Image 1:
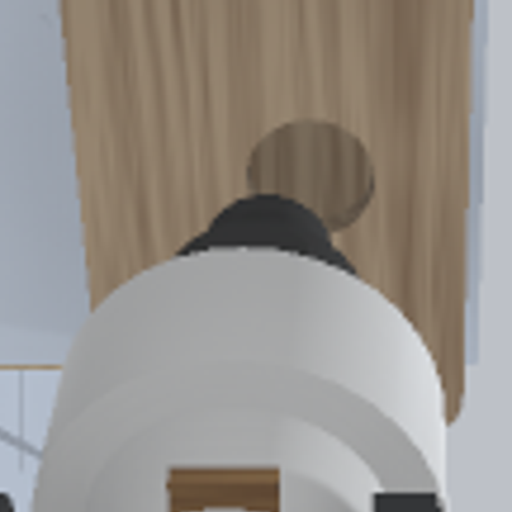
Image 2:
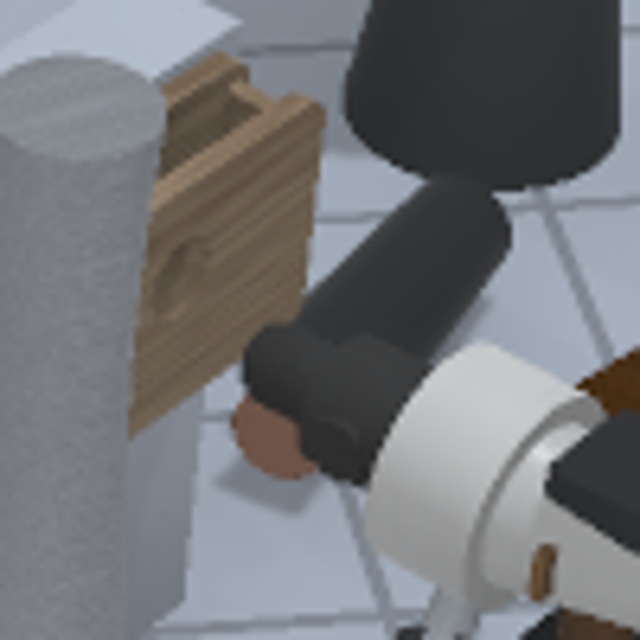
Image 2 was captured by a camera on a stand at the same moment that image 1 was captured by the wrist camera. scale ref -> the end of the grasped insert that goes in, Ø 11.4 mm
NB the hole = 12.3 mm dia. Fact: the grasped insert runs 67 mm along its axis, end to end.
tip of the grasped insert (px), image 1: (269,239)
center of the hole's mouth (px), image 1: (310,179)
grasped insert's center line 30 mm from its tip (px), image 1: (250,429)
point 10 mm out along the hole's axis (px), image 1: (307,230)
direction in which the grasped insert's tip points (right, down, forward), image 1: [0.02, -0.62, 0.79]
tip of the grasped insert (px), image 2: (260,353)
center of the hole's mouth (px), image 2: (181,279)
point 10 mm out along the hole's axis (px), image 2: (240,311)
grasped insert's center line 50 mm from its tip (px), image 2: (575,526)
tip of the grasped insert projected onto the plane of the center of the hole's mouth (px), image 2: (170,304)
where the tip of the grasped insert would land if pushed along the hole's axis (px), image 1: (277,161)
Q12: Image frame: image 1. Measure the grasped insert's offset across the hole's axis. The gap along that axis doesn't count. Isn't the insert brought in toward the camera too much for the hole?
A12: Yes
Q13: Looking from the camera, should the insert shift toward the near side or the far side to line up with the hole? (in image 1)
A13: Far side
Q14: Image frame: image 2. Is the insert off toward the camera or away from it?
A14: away
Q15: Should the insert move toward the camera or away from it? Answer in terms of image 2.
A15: toward
